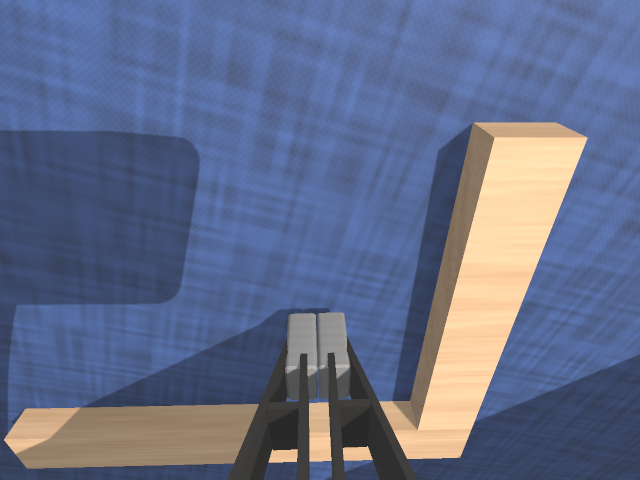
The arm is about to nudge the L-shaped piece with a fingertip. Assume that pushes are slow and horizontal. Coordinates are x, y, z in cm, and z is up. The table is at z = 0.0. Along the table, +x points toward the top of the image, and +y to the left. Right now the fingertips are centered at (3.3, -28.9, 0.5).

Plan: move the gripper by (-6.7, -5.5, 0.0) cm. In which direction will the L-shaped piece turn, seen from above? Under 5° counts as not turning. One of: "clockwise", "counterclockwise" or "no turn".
clockwise

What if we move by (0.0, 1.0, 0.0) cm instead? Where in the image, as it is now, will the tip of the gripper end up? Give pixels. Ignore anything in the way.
(280, 329)

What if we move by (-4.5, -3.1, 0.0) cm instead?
(408, 420)

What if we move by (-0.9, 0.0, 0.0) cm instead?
(316, 350)
